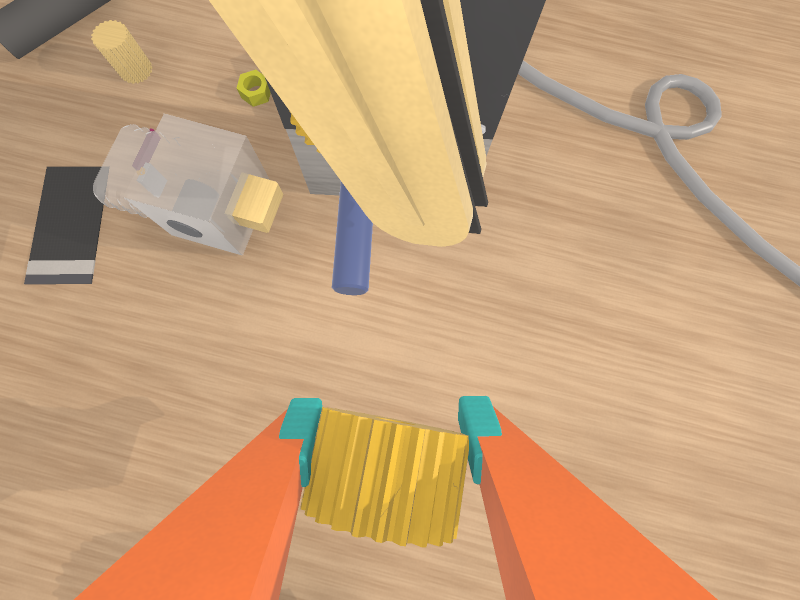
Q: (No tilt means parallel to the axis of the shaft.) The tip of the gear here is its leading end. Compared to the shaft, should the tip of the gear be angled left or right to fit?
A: Left.
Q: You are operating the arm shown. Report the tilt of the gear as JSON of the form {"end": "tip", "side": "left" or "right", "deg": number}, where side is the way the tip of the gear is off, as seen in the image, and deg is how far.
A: {"end": "tip", "side": "right", "deg": 8}
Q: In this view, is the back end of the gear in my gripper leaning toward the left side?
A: Yes
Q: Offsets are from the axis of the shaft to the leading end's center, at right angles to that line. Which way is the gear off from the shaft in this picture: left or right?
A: right
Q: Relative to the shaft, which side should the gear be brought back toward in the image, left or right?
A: Left
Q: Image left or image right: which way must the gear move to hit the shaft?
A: Image left
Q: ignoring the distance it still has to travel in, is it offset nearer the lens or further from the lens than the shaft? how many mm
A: further from the lens, 10.7 mm
